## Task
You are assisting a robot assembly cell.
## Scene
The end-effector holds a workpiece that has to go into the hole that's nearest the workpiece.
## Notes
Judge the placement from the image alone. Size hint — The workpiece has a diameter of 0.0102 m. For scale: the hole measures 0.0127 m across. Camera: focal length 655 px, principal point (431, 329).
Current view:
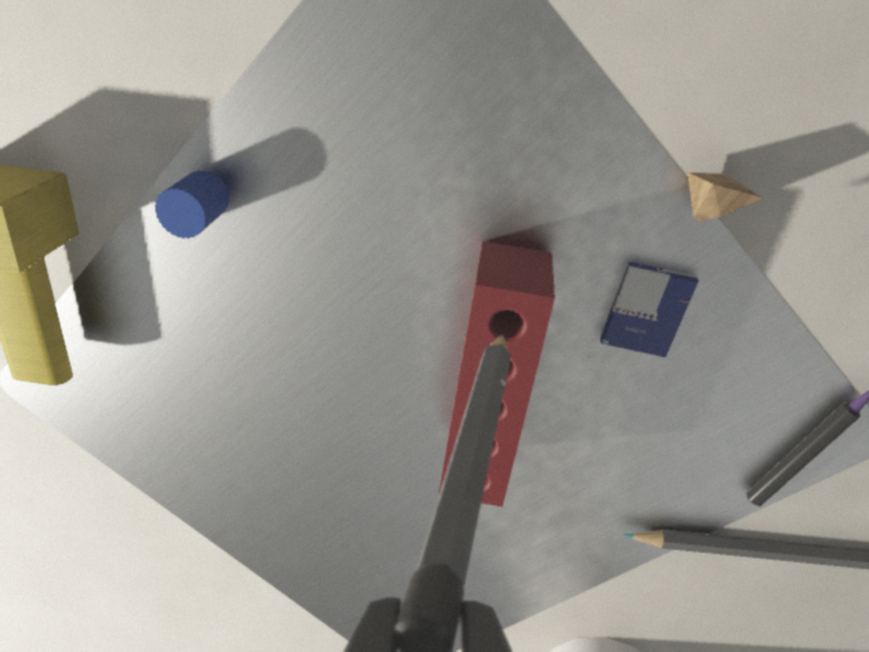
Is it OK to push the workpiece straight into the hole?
No. Swing the workpiece's back end 4 degrees right and 10 degrees farther from the camera, pivoting on its leading end. Move the workpiece 2 mm right and 4 mm farther from the camera. Then push it straight in.
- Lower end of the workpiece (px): (501, 336)
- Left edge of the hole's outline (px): (491, 324)
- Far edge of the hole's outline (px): (506, 339)
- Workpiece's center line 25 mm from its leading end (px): (494, 363)
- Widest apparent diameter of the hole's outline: 33 px
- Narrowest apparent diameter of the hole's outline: 28 px
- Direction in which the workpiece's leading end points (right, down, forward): [0.19, -0.35, 0.92]
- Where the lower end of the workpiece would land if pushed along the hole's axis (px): (503, 315)
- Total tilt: 10 degrees
